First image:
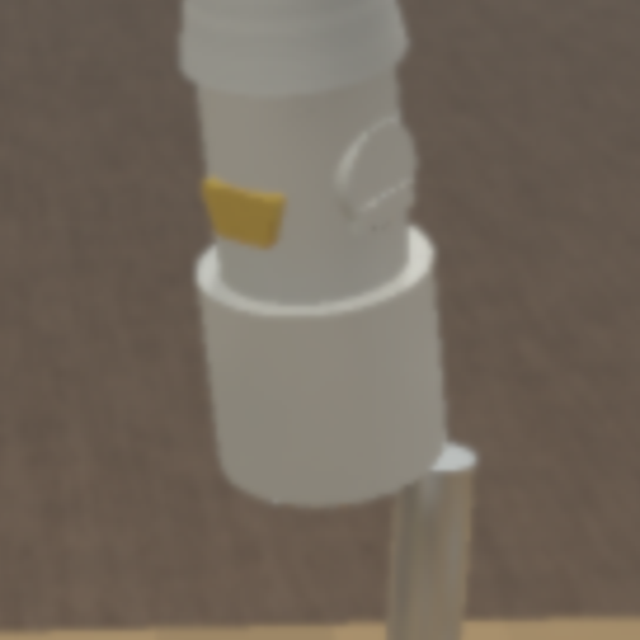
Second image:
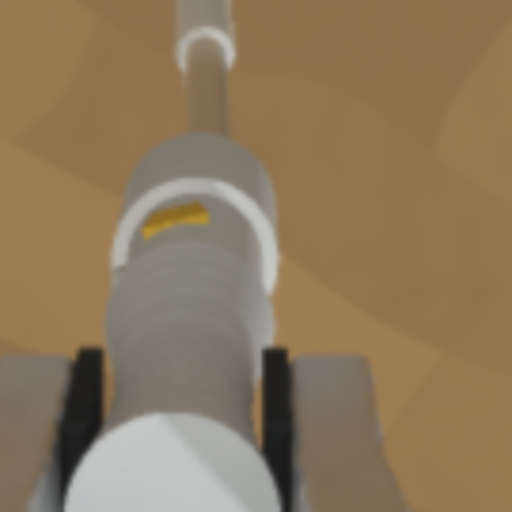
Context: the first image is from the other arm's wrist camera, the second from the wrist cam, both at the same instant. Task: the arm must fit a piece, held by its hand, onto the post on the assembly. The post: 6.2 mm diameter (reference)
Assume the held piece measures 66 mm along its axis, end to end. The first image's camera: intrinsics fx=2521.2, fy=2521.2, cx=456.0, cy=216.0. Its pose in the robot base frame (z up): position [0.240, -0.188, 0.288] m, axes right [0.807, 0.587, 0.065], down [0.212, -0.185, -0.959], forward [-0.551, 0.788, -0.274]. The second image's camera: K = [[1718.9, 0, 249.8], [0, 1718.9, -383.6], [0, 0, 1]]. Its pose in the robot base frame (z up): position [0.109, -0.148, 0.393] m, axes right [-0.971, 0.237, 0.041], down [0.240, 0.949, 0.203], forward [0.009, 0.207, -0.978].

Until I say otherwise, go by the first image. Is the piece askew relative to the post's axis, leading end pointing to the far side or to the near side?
Far side

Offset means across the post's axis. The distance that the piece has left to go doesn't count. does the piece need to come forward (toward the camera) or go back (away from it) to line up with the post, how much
back, 8.7 mm

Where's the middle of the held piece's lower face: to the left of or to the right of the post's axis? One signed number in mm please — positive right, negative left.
-7.9

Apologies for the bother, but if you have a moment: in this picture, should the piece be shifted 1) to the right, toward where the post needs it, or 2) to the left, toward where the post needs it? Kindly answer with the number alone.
1

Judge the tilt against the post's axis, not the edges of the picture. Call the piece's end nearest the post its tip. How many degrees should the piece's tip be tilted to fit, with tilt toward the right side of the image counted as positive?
-7°

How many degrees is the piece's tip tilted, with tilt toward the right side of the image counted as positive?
7°
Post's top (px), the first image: x=436, y=456
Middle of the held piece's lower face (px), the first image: x=333, y=448
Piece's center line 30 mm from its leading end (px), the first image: x=296, y=79
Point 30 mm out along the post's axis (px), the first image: x=461, y=86
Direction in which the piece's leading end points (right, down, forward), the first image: [0.07, 0.90, 0.43]
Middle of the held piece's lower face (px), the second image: x=199, y=207
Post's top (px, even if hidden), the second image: x=213, y=283
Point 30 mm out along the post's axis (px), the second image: x=219, y=461
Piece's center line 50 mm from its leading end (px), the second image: x=181, y=416
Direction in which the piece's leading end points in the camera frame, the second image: [0.00, 0.00, 1.00]
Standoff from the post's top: 3.5 mm
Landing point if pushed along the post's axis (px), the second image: x=199, y=191
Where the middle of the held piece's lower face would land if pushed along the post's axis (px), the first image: x=330, y=492

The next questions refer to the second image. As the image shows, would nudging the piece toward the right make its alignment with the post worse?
No

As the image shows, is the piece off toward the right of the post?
No
